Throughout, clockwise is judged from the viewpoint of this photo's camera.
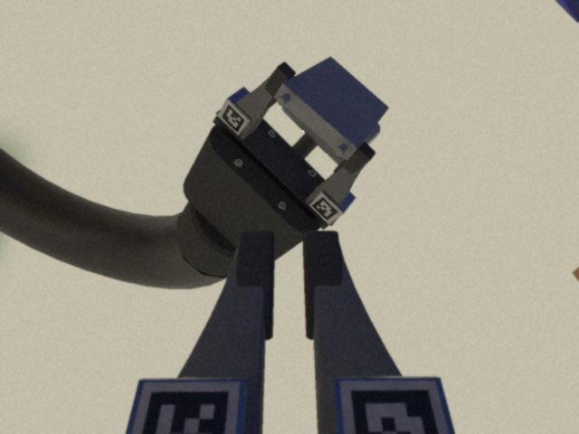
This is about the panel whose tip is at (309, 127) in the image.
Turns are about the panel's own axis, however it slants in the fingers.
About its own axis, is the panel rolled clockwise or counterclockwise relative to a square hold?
counterclockwise
